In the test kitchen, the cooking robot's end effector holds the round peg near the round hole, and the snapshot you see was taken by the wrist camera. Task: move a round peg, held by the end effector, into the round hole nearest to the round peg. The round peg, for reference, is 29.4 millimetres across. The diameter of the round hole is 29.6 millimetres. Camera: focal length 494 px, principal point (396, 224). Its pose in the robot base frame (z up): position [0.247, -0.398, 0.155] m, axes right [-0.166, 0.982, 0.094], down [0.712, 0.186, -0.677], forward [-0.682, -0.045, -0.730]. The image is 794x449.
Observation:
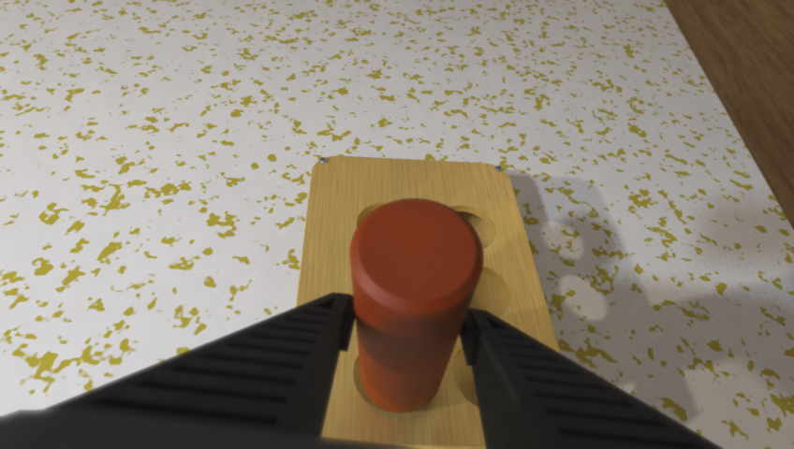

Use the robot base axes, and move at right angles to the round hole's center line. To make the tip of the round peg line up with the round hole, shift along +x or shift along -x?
-x
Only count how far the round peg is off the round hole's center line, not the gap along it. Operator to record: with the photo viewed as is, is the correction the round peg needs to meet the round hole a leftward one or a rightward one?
Leftward
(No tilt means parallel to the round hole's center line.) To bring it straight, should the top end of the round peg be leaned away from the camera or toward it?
Lean it 9 degrees away from the camera.
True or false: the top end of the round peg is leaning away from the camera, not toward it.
False
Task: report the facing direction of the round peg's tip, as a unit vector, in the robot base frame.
[-0.16, 0.03, -0.99]
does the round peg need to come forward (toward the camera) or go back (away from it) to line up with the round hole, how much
back, 1 mm
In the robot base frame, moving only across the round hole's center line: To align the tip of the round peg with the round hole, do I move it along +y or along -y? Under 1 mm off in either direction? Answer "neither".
-y
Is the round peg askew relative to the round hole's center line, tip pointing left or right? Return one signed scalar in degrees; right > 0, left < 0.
+2
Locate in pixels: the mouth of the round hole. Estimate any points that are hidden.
(393, 372)
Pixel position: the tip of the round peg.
(401, 372)
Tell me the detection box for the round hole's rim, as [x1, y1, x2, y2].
[353, 337, 432, 412]
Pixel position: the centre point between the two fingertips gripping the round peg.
(408, 312)
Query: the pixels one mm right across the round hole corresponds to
2.7
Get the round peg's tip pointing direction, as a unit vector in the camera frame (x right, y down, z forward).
[-0.03, 0.56, 0.83]
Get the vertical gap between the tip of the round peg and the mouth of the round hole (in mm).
4
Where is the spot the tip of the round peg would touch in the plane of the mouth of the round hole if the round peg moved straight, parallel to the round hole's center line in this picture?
(400, 376)
